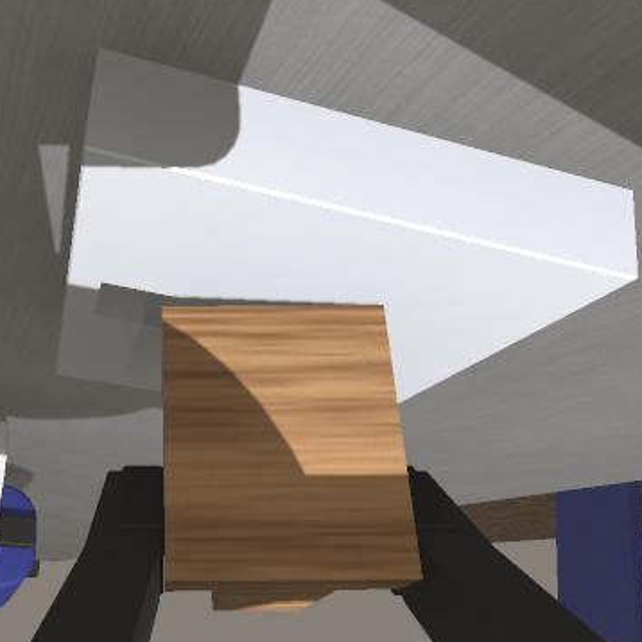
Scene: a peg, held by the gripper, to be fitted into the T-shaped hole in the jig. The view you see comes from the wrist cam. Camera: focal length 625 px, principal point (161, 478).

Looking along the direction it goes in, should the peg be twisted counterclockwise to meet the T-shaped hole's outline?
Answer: No.

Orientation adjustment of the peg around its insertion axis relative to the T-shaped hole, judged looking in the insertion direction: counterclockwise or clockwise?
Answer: clockwise

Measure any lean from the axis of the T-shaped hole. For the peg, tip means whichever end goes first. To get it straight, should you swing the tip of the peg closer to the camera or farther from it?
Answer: closer

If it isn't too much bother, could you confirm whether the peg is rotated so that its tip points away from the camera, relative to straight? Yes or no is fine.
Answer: Yes

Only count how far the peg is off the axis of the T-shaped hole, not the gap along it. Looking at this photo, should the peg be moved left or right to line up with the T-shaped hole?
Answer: It should be moved left.

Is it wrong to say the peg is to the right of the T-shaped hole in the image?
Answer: No

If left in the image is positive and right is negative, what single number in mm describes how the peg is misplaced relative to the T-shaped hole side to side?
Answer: -15 mm

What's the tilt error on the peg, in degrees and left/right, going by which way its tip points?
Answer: 7° left

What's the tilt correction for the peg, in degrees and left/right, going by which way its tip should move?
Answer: 7° right

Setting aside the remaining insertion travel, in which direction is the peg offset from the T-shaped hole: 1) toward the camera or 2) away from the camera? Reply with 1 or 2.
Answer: 1

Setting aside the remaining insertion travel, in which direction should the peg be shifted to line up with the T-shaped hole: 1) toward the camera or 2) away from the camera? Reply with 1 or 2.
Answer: 2

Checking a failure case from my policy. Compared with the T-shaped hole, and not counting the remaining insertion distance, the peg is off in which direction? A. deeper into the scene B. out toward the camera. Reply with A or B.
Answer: B
